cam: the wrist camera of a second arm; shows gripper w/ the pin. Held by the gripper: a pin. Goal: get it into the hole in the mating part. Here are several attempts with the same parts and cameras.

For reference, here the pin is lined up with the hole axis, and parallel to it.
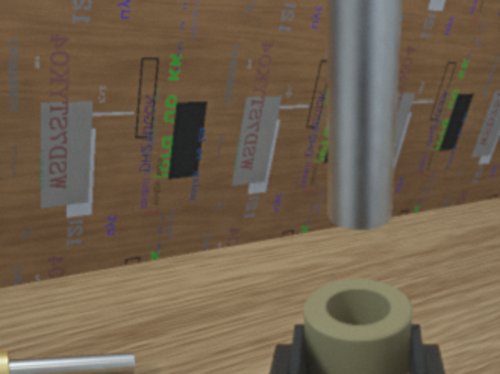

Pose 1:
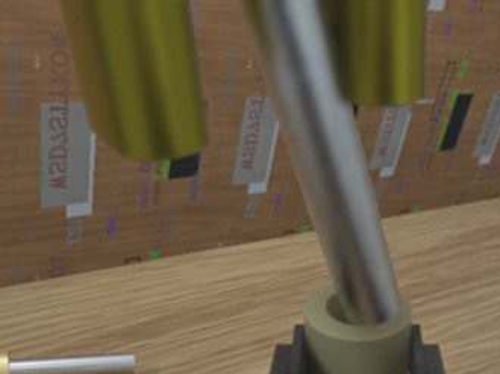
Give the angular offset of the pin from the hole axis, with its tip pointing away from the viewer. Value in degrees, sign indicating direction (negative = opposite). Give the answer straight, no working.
8

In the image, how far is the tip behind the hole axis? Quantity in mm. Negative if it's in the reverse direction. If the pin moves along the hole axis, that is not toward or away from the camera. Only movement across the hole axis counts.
-3

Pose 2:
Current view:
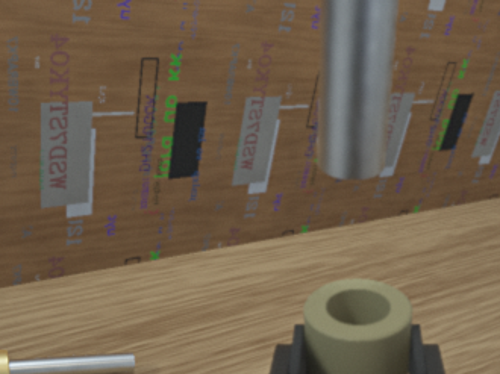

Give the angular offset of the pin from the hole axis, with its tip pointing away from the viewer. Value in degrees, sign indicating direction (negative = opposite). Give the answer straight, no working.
3

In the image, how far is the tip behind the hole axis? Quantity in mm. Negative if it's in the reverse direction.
-2

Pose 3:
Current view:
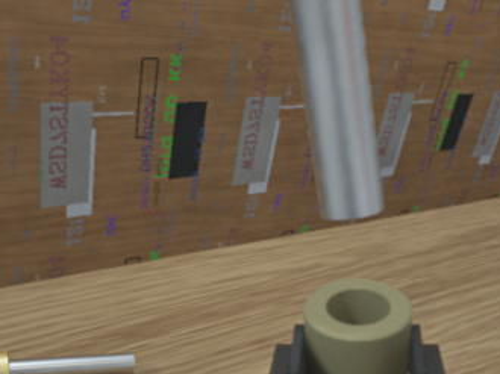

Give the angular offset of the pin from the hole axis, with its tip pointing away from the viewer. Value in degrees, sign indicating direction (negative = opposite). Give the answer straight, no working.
-15

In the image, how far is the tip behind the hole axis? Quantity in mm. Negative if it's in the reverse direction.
-1
